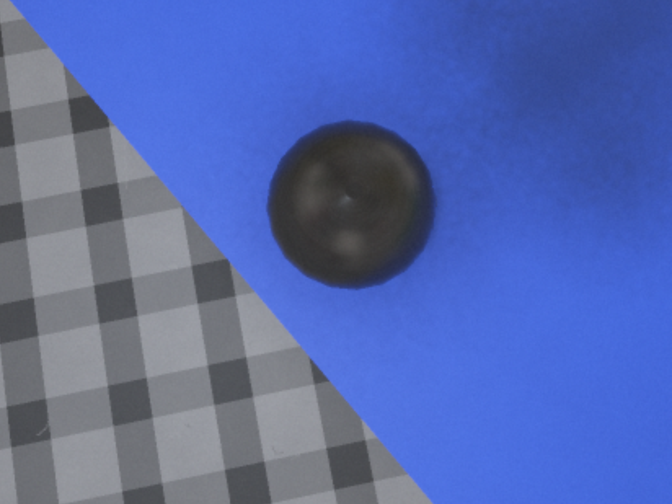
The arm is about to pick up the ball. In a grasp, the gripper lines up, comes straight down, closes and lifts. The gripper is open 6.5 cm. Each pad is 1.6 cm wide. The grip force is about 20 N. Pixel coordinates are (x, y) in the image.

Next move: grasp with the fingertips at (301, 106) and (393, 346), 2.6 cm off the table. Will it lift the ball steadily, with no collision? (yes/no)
yes
